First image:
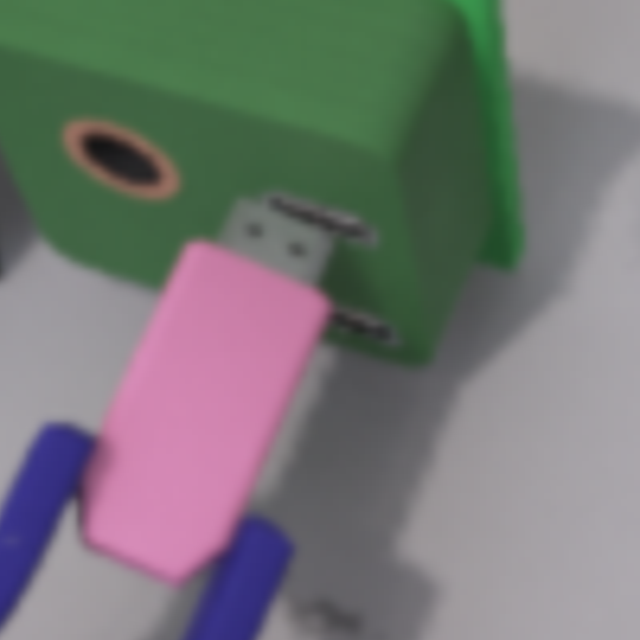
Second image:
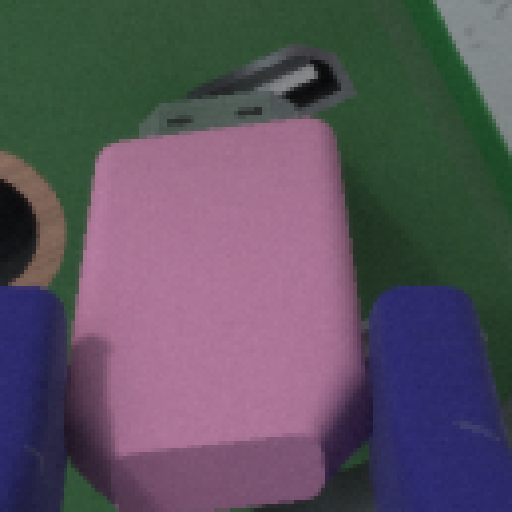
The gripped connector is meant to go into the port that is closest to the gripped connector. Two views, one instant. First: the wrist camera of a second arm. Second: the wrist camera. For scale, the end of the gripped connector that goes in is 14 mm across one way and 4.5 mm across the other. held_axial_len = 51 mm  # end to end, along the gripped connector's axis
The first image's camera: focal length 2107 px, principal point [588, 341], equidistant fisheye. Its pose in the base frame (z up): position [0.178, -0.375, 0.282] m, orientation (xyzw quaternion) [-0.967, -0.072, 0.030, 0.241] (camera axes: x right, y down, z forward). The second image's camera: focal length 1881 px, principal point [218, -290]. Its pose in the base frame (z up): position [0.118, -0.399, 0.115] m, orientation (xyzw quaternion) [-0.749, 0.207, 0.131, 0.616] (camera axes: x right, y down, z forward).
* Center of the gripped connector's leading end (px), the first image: [285, 220]
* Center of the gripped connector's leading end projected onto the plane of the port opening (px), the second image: [218, 106]
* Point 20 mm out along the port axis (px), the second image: [260, 209]
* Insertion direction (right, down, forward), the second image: [0.01, -0.24, 0.97]
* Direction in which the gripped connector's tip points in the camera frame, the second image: [0.00, -0.23, 0.97]
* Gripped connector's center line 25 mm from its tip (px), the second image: [218, 263]
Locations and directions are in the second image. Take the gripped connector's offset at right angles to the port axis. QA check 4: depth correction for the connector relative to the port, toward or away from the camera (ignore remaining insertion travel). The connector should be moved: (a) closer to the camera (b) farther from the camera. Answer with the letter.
a
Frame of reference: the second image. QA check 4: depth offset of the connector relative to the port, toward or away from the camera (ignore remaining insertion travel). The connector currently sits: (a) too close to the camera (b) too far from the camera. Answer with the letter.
b
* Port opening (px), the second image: [258, 99]
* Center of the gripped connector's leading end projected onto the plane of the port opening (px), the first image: [293, 206]
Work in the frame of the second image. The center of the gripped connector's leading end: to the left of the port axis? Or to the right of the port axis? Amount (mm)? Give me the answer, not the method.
3.6 mm left
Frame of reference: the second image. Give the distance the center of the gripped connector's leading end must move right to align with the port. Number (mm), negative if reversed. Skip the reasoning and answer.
+3.6
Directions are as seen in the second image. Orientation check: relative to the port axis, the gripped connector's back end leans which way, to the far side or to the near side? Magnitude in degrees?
0 degrees
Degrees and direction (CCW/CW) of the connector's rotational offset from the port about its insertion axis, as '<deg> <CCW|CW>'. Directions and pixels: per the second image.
19 CW
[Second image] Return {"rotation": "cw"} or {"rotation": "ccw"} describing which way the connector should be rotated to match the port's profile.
{"rotation": "ccw"}
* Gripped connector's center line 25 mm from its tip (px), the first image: [211, 382]
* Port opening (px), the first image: [318, 217]
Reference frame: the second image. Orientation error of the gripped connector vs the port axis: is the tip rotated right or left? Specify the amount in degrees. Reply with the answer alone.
1 degree left
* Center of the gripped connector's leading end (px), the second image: [218, 118]
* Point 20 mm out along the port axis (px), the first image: [258, 344]
